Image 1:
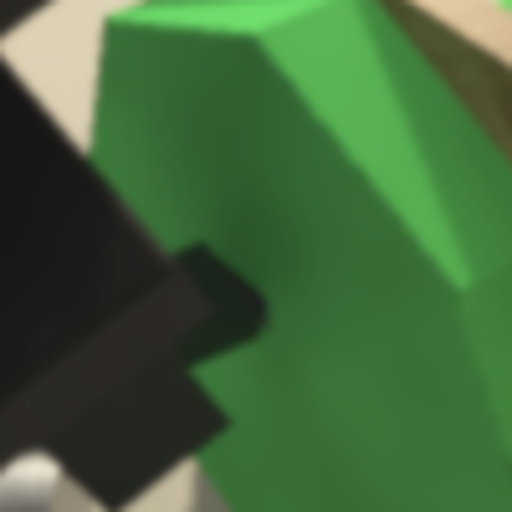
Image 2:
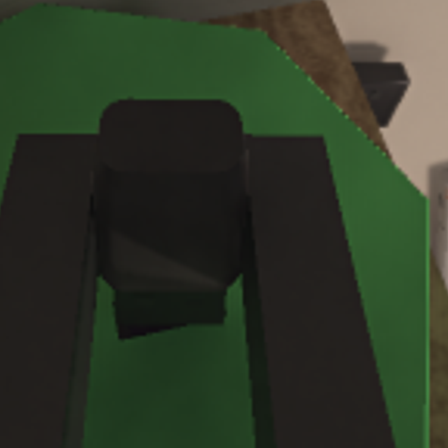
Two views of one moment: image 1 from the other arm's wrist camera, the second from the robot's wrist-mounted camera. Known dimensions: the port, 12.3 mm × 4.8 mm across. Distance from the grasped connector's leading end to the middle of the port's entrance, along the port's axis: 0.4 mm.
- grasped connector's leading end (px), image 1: [232, 288]
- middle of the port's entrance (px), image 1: [235, 286]
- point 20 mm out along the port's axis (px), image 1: [72, 367]
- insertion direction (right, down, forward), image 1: [0.75, -0.43, 0.50]
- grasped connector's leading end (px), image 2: [169, 306]
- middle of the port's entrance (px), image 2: [169, 308]
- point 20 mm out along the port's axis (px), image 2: [164, 207]
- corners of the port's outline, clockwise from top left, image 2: [111, 300], [217, 276], [228, 316], [118, 341]
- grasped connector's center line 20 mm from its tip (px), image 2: [170, 214]
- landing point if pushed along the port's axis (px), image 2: [169, 307]
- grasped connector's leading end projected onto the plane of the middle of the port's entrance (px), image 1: [235, 286]
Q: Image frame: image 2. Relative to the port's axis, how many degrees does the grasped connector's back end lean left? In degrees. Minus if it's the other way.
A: -1
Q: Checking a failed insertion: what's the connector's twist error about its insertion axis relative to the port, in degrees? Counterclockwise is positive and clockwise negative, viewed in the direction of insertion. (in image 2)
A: -12°
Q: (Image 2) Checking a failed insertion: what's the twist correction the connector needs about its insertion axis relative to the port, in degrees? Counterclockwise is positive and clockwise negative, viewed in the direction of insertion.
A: 12°
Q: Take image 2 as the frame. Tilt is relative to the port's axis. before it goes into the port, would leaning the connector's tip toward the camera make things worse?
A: no
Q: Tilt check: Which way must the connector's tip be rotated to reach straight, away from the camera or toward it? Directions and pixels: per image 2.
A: The tip must be rotated 3° toward the camera.
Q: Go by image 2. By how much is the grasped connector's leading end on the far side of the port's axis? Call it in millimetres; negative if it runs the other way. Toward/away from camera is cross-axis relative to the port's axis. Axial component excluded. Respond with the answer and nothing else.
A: 0.0
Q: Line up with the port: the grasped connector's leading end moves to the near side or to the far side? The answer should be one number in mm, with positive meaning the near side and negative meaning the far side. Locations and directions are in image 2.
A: 0.0
